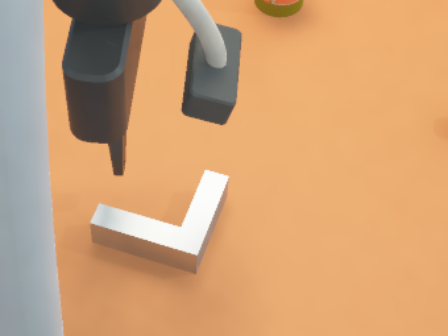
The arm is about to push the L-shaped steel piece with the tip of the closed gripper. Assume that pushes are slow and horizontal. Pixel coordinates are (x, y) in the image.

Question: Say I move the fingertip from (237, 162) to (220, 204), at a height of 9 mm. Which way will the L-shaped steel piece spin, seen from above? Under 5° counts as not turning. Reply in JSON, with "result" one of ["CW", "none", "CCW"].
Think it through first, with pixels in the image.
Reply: In the image, it goes mostly down.
The center of mass is at (171, 227).
The push's line passes right of the center of mass.
Pushing down, right of the center of mass, turns it clockwise.
Answer: {"result": "CW"}
